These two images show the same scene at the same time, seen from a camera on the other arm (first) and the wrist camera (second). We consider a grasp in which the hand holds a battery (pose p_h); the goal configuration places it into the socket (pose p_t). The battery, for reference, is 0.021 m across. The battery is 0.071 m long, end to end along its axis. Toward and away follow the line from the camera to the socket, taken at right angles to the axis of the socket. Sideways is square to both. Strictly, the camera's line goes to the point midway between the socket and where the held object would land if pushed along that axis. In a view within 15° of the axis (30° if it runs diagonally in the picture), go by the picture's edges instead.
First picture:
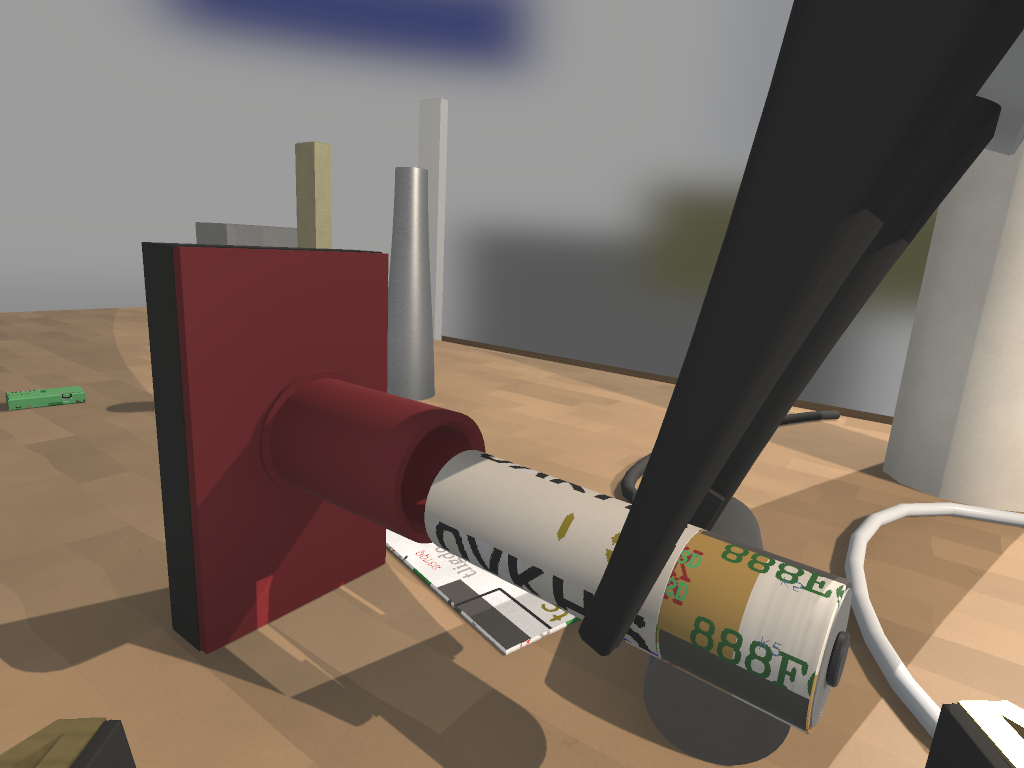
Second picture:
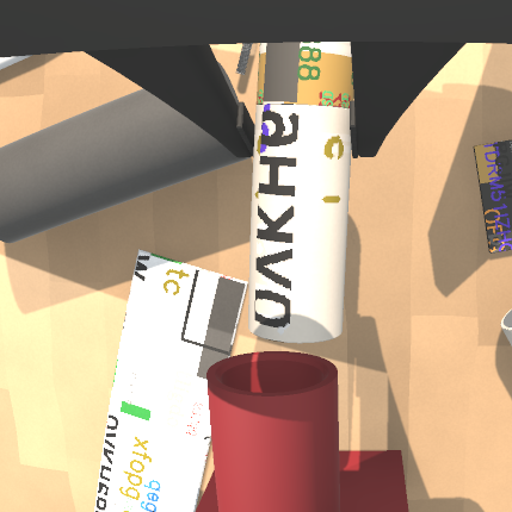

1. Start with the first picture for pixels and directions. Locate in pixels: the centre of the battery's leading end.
[461, 498]

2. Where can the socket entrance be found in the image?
[443, 477]

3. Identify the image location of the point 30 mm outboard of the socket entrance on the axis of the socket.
[557, 518]

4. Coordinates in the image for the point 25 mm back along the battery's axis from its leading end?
[560, 540]

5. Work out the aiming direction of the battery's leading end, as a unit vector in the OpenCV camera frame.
[-0.77, -0.19, 0.60]

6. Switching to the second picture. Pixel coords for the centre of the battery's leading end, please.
[295, 330]

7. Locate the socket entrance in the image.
[272, 371]

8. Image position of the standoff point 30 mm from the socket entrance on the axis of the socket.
[268, 241]

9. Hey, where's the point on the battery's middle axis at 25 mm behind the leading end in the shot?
[299, 219]

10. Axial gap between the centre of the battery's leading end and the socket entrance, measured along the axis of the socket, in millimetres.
10.0 mm

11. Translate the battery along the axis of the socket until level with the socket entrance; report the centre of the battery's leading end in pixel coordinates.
[296, 371]

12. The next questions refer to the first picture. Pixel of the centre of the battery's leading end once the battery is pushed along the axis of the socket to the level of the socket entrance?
[426, 485]

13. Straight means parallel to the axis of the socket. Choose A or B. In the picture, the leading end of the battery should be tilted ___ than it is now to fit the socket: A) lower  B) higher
A

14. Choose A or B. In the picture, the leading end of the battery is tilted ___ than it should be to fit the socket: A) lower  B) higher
B

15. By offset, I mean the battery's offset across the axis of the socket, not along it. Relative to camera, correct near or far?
Far

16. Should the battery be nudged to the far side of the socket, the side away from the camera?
Yes

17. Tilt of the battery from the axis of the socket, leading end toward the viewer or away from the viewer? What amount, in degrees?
away, 3°

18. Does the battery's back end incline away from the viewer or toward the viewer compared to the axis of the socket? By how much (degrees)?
toward, 3°

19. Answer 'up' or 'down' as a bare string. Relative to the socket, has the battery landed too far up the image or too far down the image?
down

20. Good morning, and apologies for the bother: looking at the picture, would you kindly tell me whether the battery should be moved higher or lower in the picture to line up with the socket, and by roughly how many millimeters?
Higher, by 2.9 mm

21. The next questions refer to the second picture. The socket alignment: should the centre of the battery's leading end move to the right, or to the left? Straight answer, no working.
left

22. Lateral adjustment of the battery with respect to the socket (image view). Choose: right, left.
Left
